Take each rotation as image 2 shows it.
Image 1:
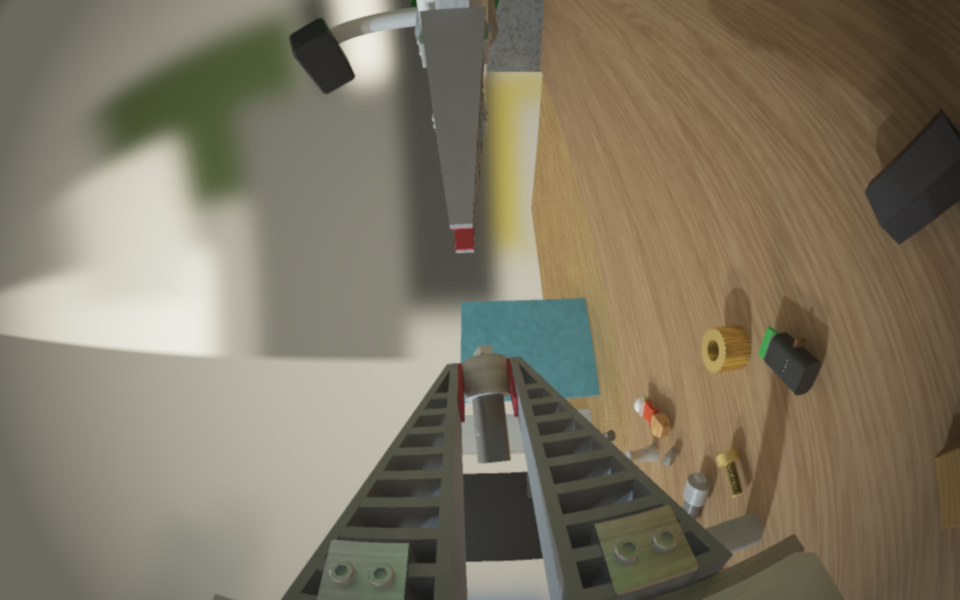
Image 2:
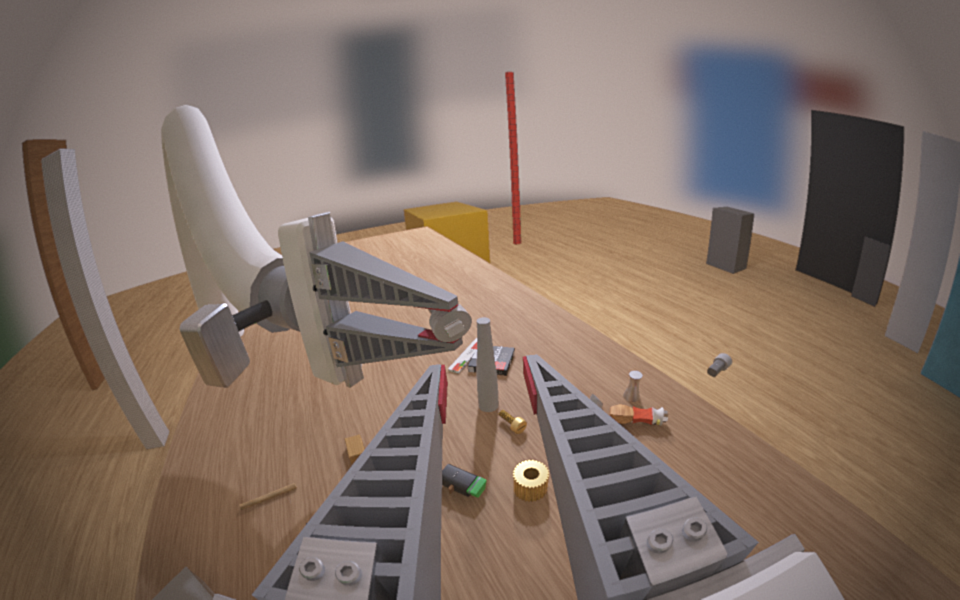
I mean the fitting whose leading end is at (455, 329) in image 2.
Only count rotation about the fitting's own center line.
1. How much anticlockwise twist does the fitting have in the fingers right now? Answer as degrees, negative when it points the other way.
18.9
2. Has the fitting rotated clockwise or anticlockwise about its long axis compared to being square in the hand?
anticlockwise
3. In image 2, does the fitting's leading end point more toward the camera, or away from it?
toward
